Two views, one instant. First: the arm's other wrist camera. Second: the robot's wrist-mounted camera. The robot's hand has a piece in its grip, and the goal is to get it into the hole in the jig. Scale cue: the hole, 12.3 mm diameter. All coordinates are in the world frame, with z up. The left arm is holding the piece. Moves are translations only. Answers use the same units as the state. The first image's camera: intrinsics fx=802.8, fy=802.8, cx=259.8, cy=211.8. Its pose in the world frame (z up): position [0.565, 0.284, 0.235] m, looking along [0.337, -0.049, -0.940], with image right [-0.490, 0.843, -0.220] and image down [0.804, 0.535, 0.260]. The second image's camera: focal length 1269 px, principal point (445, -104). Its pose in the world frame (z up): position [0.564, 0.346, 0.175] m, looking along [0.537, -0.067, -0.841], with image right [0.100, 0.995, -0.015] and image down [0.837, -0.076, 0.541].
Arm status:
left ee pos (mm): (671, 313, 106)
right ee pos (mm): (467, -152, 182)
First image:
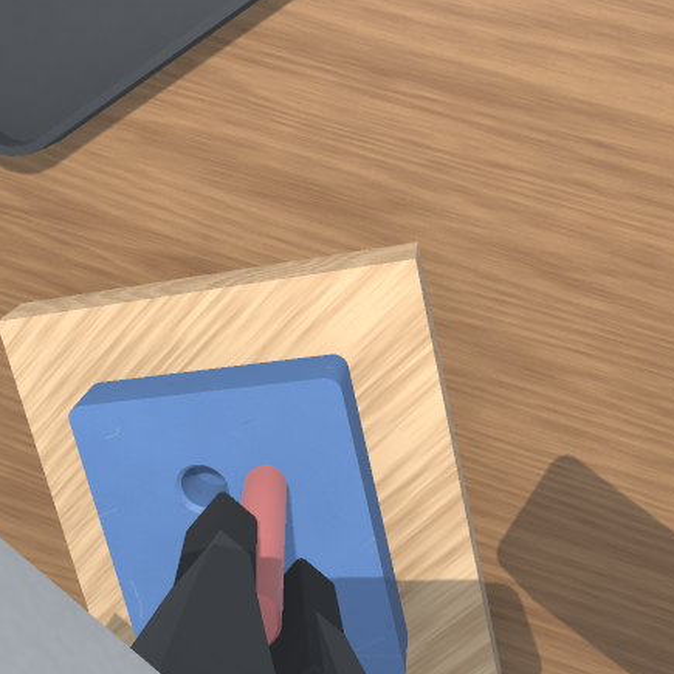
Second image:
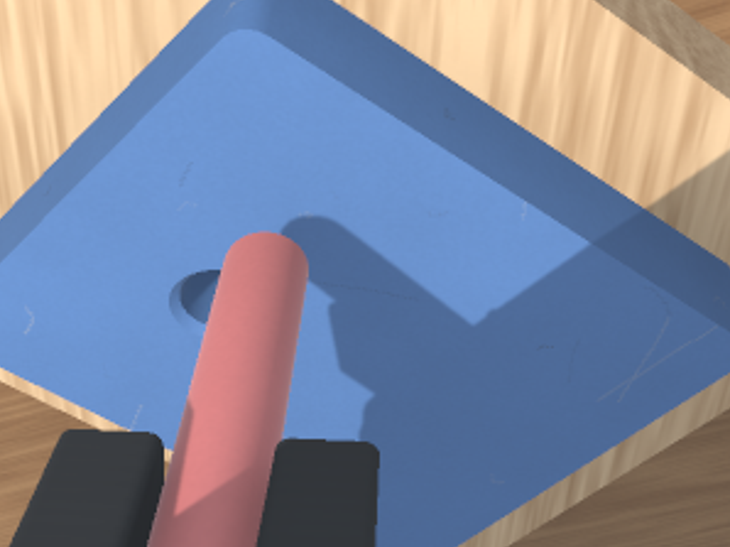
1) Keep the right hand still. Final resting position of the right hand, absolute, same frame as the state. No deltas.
(467, -152, 182)

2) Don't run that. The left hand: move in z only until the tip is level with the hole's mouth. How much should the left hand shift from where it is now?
(0, 0, -10)
